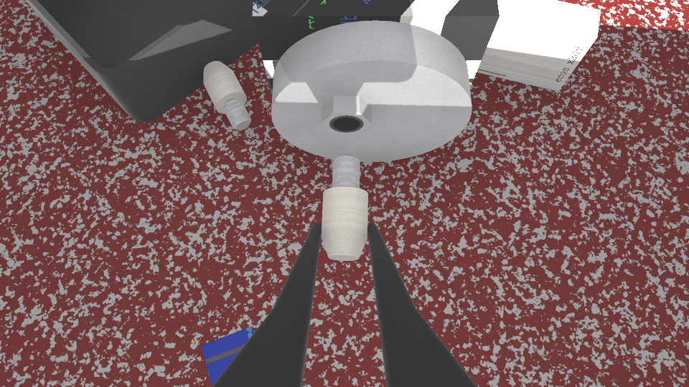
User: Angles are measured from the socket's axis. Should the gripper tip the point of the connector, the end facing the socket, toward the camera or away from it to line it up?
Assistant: Away from it

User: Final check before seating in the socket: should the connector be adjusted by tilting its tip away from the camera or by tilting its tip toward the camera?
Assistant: It should be adjusted by tilting its tip 3° away from the camera.

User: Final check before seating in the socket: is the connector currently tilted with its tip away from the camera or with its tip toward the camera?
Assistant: It is tilted with its tip 3° toward the camera.

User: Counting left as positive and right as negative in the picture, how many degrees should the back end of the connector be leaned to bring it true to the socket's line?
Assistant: -2°

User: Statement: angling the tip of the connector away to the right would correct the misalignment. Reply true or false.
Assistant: false

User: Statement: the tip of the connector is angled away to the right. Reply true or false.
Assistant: true

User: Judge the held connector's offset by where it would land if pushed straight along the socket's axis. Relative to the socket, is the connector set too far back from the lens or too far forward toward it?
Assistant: Too far forward toward the lens, 4.1 mm.
